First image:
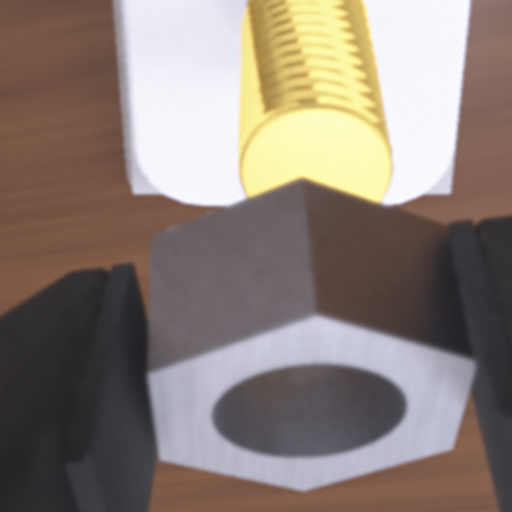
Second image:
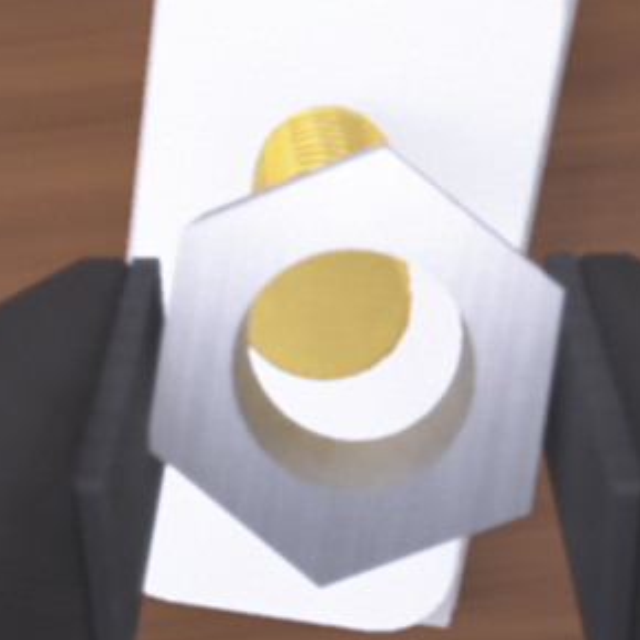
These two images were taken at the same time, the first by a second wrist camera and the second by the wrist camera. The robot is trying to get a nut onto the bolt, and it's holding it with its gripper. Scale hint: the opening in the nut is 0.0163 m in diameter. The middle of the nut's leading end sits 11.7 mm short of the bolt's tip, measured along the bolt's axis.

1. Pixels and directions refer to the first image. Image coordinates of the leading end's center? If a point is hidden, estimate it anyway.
(296, 276)

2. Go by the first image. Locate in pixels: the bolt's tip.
(315, 173)

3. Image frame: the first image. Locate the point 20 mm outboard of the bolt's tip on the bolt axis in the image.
(325, 309)

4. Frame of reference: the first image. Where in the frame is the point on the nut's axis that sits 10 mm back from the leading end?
(305, 374)

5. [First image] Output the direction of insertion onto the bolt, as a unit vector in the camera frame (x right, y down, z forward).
[0.03, -0.52, 0.86]

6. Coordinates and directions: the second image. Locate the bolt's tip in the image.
(321, 303)

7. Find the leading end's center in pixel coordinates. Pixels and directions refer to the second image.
(353, 333)

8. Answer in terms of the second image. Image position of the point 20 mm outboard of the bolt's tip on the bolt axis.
(317, 424)

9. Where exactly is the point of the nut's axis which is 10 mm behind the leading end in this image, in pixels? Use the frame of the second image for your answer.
(352, 359)

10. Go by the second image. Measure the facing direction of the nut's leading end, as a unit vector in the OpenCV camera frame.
[0.08, 0.00, 1.00]

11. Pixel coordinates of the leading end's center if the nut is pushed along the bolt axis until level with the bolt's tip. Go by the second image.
(352, 270)

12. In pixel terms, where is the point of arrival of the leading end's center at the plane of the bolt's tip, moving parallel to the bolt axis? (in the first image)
(293, 201)

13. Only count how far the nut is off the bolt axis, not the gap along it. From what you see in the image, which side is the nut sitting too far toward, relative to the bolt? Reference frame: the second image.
The right

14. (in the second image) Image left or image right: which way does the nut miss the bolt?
Image right

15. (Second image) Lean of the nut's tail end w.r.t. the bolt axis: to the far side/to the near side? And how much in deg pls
16° to the near side

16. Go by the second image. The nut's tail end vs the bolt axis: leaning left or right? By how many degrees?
1° left

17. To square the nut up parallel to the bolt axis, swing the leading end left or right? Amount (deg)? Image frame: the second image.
1° left

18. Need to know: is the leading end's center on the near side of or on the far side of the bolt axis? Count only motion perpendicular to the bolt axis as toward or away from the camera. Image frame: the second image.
Near side

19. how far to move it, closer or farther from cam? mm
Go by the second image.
farther, 3 mm

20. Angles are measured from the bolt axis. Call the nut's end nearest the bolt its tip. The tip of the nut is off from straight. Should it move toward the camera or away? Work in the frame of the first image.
away

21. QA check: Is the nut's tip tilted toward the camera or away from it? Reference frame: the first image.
The tip is tilted 16° toward the camera.
